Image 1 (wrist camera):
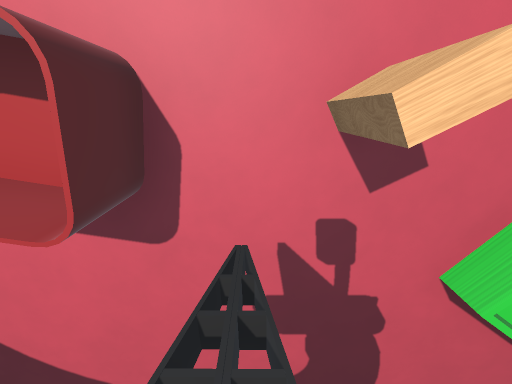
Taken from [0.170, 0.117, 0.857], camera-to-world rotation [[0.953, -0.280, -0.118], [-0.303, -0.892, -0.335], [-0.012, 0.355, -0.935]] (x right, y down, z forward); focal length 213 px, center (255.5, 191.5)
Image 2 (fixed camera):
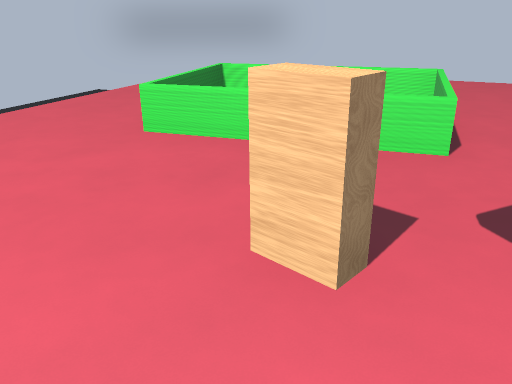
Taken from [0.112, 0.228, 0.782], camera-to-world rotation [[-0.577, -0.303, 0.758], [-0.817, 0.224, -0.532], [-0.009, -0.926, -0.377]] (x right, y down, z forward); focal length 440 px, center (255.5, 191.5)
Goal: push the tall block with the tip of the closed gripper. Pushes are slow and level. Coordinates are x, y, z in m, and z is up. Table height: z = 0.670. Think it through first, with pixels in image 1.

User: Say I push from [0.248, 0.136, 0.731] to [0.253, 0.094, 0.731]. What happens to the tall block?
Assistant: Center of mass: [396, 96]
Path: [404, 17] to [418, 104]
The push is 0.061 m up, and the edge of the base is 0.013 m past the center of mass.
Tipping takes table friction over about 0.2, and most tables have more.
Answer: It starts to tip over.
